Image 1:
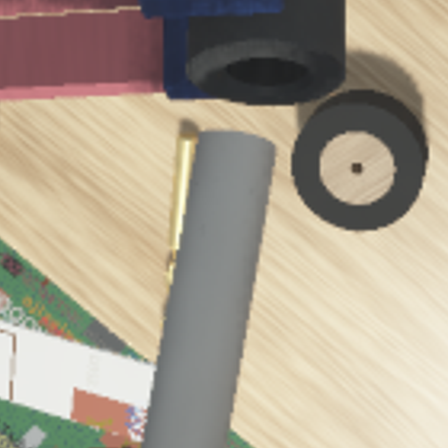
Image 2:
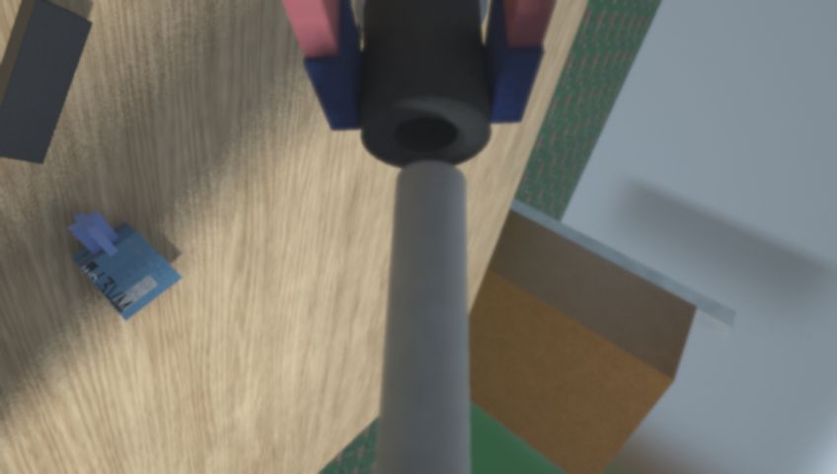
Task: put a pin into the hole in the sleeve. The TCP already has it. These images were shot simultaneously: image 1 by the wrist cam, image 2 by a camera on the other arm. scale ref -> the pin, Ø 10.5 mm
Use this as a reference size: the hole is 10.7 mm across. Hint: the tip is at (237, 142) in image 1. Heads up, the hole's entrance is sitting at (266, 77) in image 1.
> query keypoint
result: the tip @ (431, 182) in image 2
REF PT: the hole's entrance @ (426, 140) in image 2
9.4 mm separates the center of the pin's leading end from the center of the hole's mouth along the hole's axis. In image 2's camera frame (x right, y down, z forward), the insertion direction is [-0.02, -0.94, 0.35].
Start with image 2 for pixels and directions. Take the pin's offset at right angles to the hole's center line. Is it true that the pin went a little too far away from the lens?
No

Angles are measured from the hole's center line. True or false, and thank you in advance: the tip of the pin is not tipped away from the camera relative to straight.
False

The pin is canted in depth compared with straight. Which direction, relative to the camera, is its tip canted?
Away from the camera

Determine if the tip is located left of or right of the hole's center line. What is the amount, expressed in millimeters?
Right, 0.5 mm

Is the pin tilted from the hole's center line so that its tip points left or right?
Right
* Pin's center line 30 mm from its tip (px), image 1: (197, 372)
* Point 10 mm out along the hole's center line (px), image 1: (264, 148)
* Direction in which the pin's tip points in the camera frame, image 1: [0.18, -0.96, 0.22]
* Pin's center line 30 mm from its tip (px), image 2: (424, 391)
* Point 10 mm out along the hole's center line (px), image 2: (427, 196)
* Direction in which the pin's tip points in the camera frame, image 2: [0.04, -0.88, 0.47]
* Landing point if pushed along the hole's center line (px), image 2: (429, 128)
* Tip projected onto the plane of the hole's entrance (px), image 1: (239, 75)
